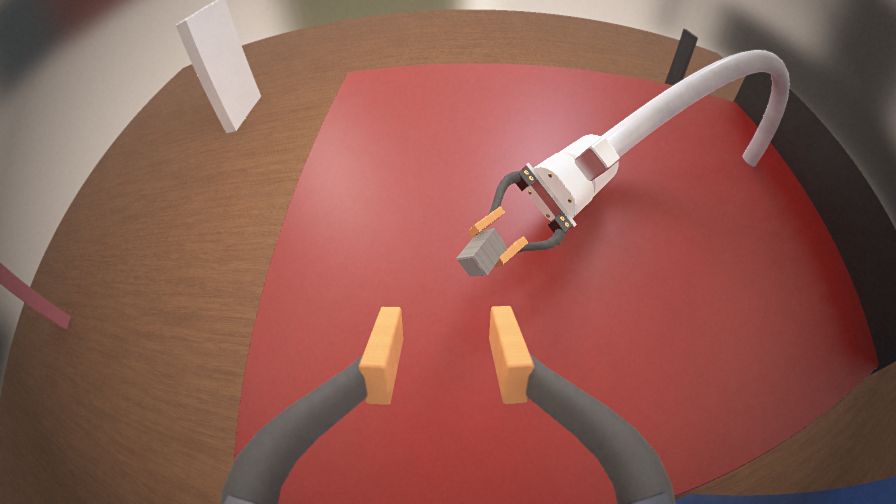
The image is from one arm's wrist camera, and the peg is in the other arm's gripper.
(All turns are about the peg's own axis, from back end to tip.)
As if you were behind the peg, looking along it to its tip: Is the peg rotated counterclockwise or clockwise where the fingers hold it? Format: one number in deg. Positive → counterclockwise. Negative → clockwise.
19.4

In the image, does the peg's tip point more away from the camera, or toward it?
Toward

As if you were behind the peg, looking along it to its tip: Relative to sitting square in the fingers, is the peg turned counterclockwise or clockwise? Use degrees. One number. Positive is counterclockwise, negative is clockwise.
19.4
